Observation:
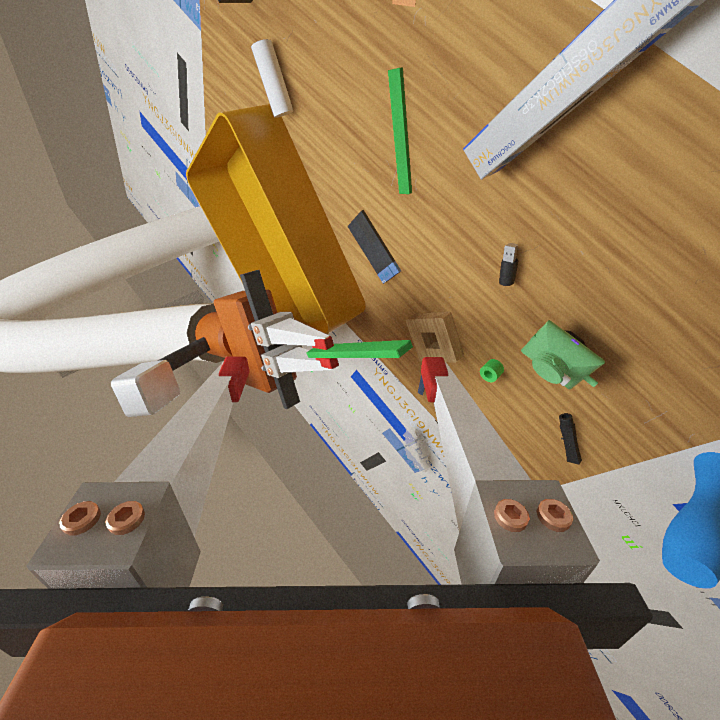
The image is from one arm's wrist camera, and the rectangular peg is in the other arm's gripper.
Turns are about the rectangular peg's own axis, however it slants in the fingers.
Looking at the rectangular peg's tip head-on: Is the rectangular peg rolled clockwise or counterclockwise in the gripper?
Counterclockwise
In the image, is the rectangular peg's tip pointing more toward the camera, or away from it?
Toward
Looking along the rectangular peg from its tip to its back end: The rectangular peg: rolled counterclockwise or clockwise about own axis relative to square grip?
Counterclockwise
